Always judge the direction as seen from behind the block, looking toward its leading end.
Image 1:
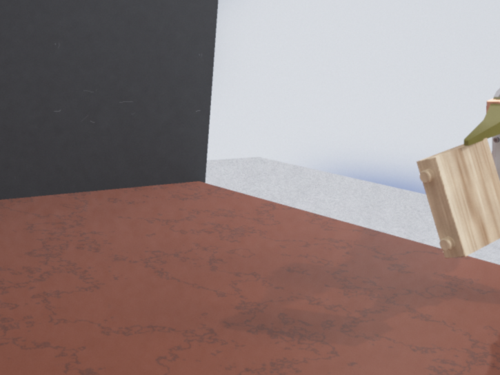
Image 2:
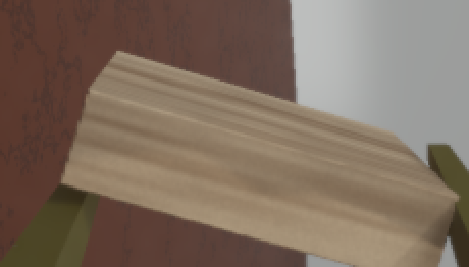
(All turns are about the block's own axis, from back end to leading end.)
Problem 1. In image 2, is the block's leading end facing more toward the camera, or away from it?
Away
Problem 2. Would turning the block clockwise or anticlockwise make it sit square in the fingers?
Anticlockwise
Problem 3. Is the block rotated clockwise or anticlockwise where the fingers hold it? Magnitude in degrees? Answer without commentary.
Clockwise, 17.2 degrees
